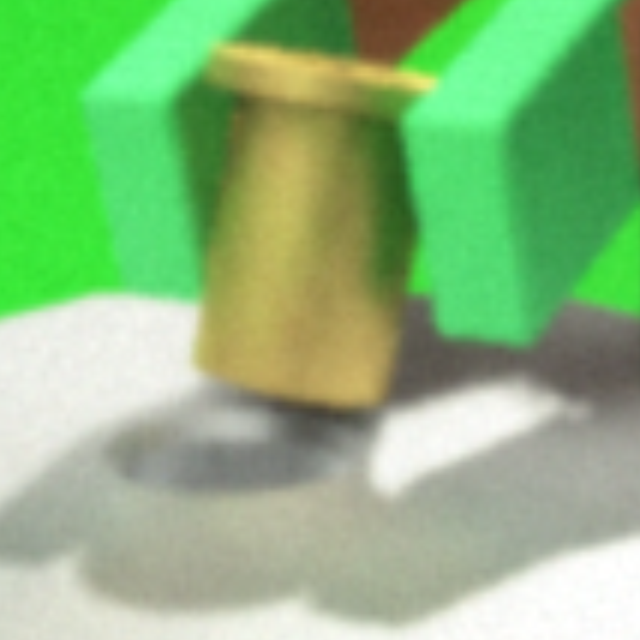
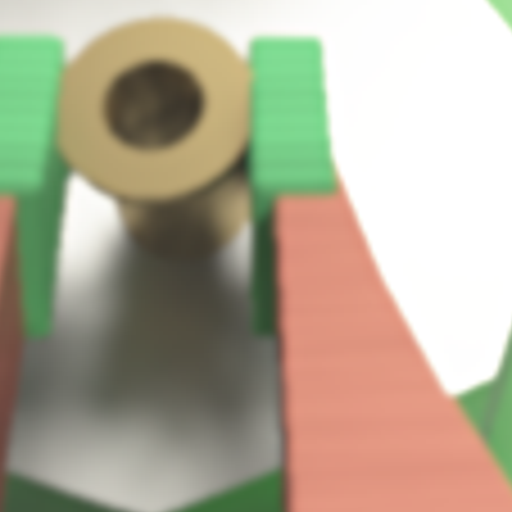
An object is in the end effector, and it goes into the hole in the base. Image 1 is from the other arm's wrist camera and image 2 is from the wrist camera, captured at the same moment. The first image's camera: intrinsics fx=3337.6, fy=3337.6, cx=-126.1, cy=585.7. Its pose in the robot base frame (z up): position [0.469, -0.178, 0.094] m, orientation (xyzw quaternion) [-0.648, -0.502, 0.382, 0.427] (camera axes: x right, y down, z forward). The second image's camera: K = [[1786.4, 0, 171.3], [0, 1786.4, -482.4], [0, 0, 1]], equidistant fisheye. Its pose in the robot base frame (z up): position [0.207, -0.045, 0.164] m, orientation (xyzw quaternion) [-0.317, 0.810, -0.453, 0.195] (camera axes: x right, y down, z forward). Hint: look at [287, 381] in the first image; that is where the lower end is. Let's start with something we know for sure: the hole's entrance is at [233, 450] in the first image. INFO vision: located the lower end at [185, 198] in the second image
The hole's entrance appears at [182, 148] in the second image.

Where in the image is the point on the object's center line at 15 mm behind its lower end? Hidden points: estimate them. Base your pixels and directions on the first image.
[333, 142]

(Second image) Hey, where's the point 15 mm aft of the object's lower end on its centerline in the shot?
[161, 128]

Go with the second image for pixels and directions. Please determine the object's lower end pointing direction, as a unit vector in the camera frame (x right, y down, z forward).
[0.14, 0.71, 0.69]

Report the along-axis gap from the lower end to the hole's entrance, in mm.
2.2 mm

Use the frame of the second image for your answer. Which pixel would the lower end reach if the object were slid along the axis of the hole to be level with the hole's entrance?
[186, 212]

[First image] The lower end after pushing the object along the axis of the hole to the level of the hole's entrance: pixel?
[288, 414]

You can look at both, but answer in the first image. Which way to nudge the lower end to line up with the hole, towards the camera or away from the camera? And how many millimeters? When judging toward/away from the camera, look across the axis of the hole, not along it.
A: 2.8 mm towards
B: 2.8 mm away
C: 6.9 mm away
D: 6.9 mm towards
D

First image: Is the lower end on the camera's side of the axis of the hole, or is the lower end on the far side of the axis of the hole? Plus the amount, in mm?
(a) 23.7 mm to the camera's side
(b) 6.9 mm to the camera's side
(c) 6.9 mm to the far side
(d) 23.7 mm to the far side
c

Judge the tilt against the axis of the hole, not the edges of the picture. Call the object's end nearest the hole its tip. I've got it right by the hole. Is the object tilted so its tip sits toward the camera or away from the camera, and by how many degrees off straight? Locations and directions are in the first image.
Tip toward the camera, 8.7°

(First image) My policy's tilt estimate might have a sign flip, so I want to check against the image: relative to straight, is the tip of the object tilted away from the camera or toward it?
The tip is tilted toward the camera.
